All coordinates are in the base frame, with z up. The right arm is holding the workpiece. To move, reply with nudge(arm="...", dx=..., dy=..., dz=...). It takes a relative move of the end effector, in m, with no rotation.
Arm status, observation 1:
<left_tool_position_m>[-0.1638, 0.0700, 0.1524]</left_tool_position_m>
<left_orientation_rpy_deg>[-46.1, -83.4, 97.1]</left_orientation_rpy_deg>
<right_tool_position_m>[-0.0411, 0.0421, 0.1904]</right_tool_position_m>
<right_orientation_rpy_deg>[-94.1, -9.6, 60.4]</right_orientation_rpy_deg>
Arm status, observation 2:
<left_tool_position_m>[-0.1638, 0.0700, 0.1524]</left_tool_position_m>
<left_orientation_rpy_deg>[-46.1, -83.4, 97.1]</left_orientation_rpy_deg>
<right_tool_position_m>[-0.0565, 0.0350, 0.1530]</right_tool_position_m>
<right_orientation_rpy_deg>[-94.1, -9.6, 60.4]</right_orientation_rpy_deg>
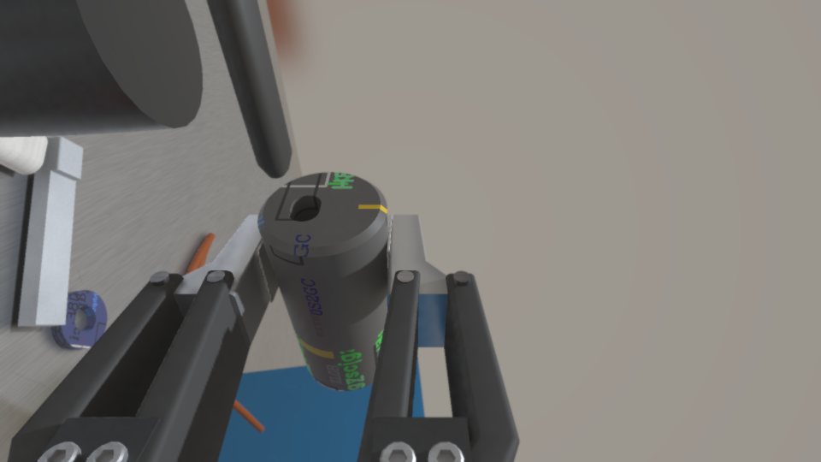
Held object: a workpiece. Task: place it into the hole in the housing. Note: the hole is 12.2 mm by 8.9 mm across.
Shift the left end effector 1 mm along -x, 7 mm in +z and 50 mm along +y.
nudge(arm="left", dx=-0.0010, dy=0.0500, dz=0.0070)
